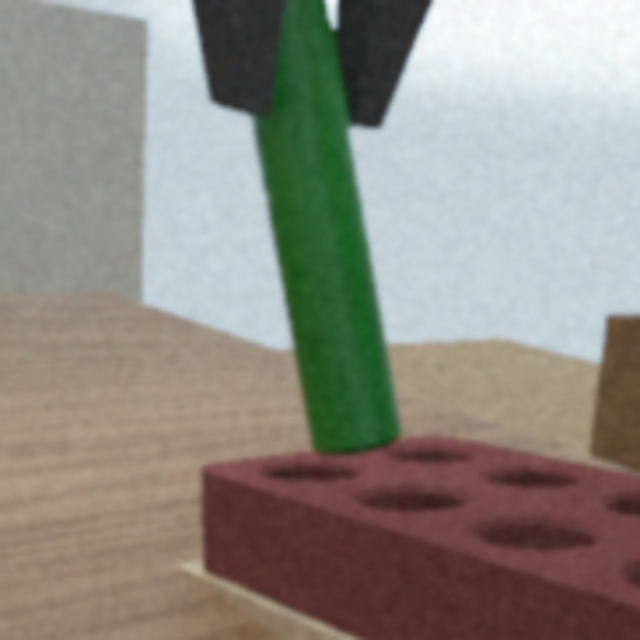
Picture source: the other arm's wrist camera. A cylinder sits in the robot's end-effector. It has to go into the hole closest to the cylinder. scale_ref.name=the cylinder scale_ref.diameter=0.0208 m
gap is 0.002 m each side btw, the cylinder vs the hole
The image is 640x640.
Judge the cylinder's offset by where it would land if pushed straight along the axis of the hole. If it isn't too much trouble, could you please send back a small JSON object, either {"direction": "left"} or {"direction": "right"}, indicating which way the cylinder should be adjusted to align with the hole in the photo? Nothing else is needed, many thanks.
{"direction": "right"}

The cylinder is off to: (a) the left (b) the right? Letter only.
a

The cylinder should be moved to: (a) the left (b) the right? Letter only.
b

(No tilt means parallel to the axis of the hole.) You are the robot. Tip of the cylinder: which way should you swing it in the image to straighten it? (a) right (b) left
b
